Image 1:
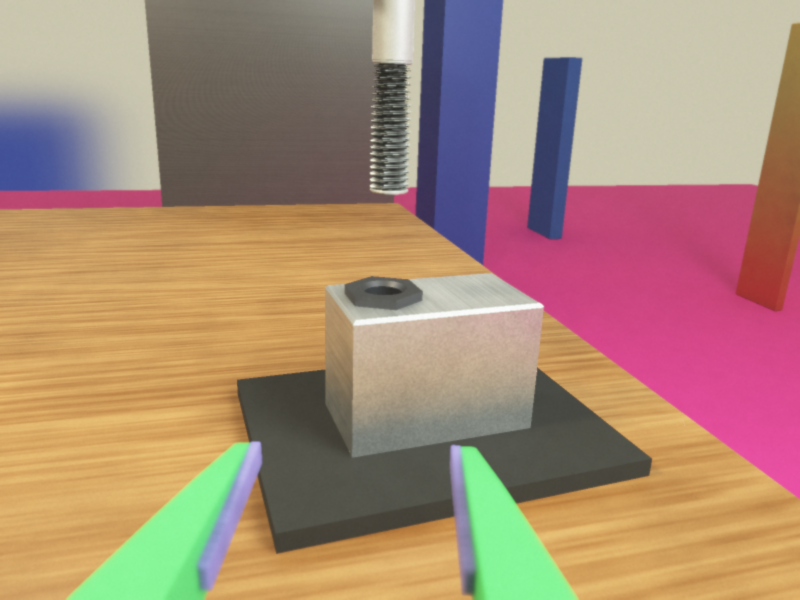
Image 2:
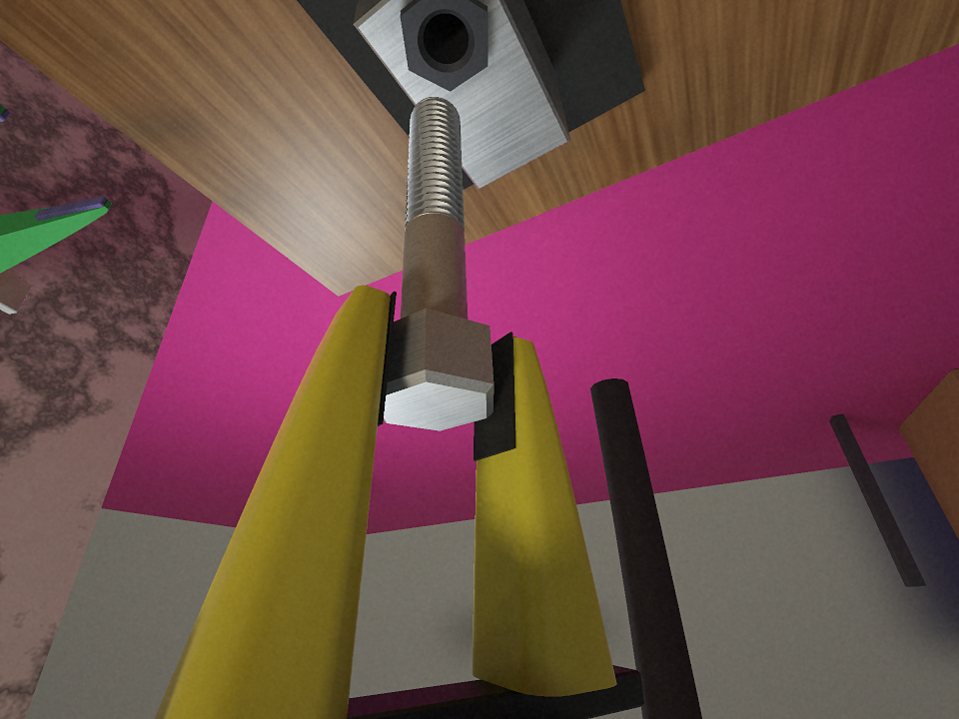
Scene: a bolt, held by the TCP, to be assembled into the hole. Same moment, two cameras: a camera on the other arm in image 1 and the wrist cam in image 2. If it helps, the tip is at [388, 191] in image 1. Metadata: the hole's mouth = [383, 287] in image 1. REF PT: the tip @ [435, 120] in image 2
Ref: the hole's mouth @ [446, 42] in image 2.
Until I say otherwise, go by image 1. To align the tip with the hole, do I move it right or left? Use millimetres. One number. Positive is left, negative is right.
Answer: +1.3

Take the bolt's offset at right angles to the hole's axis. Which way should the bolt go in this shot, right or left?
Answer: It should go left.

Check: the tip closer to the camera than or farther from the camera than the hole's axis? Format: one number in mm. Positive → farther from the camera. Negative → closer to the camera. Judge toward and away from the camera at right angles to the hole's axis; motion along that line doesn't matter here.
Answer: -4.2

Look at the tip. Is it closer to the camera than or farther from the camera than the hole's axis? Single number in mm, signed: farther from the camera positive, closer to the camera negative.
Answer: -4.2

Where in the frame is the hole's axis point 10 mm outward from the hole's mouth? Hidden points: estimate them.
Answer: [383, 265]

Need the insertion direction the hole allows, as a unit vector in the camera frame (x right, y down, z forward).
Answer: [-0.04, 0.95, 0.32]

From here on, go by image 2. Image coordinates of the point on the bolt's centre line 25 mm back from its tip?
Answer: [435, 172]

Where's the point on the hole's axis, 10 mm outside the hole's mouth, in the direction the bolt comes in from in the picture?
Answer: [446, 57]

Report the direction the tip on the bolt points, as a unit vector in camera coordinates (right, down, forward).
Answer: [-0.04, -0.87, 0.49]

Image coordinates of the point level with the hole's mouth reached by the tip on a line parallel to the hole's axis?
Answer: [436, 49]

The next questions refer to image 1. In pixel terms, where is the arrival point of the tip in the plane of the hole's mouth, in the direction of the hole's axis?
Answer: [386, 290]
